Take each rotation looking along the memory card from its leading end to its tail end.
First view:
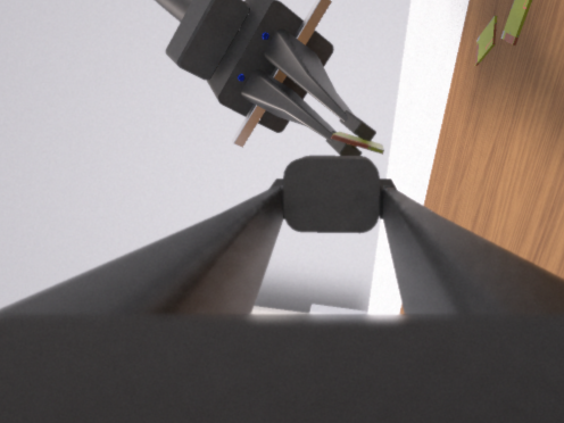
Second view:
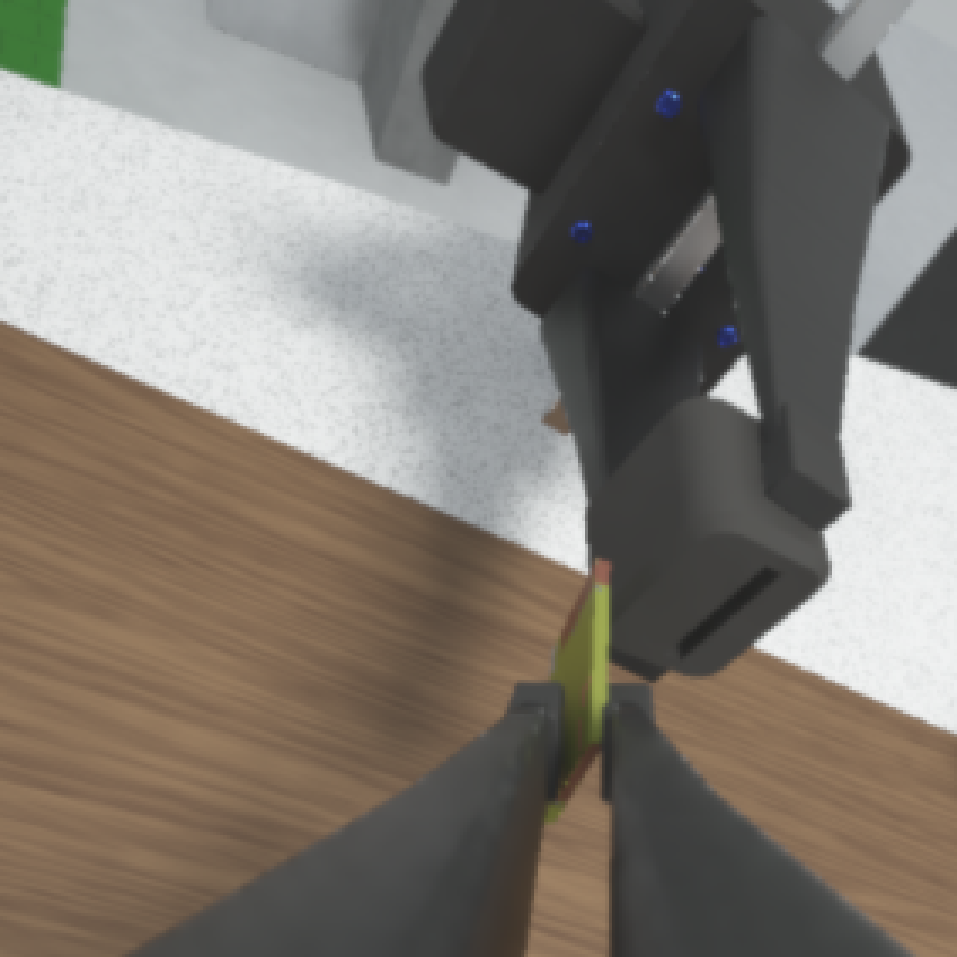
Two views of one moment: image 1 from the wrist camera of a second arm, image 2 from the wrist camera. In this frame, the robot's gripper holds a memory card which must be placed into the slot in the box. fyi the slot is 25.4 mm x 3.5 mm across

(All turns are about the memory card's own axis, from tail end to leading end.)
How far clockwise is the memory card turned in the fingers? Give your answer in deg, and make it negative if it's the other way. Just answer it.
-18
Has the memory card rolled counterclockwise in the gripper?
Yes
